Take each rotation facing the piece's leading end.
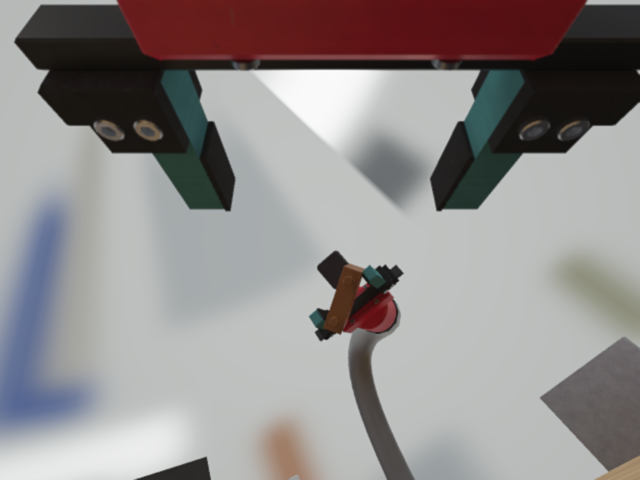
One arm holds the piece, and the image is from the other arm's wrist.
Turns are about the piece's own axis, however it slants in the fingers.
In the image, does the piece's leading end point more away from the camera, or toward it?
Toward
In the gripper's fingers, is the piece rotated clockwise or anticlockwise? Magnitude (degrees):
31° anticlockwise
